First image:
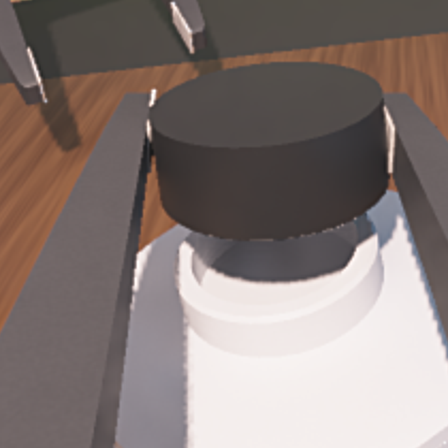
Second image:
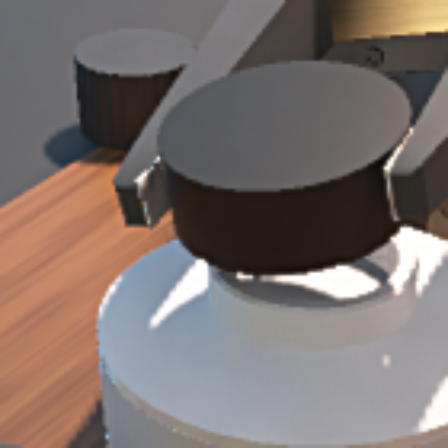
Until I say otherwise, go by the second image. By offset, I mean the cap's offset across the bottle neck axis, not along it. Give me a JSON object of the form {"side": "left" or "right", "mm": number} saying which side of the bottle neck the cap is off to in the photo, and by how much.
{"side": "left", "mm": 4}
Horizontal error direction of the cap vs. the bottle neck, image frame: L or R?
L
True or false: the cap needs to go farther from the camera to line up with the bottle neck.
True
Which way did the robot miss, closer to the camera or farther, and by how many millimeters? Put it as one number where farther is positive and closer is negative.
-3 mm
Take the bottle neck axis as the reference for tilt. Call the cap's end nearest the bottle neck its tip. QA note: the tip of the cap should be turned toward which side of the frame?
Left
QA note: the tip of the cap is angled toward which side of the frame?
Right
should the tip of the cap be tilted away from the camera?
no
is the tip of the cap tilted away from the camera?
yes
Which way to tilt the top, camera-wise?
Away from the camera.
